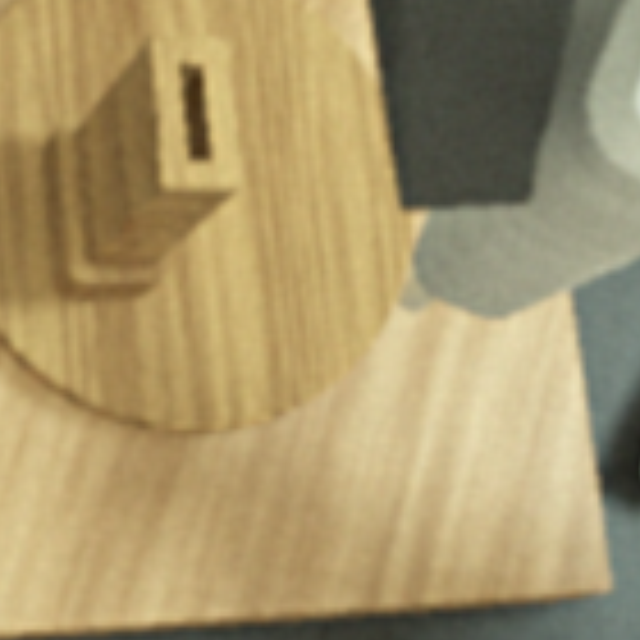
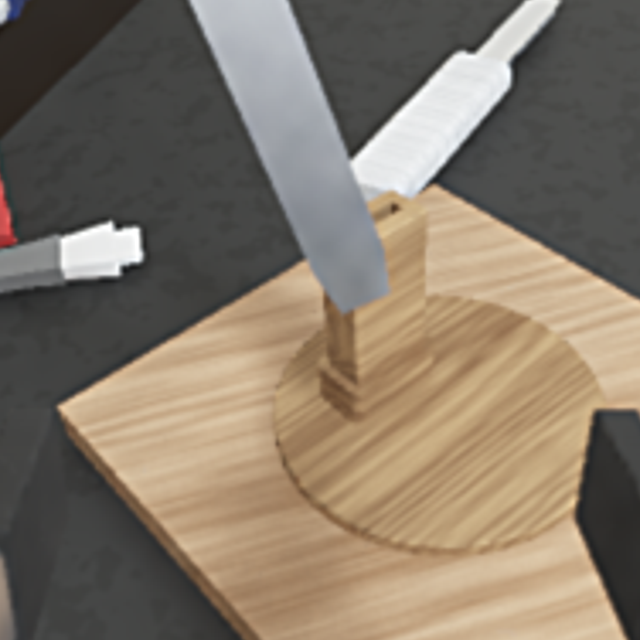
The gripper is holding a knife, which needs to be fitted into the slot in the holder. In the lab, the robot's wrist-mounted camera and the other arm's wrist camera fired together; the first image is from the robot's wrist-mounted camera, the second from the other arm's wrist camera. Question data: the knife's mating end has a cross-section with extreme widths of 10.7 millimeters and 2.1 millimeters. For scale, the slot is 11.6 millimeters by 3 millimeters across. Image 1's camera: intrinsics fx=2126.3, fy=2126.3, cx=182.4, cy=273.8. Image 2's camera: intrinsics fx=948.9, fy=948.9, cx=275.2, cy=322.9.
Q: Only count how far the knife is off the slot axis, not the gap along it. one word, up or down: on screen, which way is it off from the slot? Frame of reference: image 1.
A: down
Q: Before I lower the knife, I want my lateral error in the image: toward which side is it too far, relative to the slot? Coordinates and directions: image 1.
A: The right.
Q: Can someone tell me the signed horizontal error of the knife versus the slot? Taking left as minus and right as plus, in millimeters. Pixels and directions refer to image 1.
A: +23 mm
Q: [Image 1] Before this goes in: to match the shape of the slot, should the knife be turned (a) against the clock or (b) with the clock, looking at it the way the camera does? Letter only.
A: a
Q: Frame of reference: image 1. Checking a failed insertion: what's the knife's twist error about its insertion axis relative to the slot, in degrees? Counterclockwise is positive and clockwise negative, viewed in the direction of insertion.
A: -27°
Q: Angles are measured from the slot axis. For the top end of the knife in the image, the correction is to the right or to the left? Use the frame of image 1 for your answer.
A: right
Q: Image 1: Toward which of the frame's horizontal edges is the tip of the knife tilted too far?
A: Toward the top edge
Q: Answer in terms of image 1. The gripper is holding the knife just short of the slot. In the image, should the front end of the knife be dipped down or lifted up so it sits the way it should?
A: down
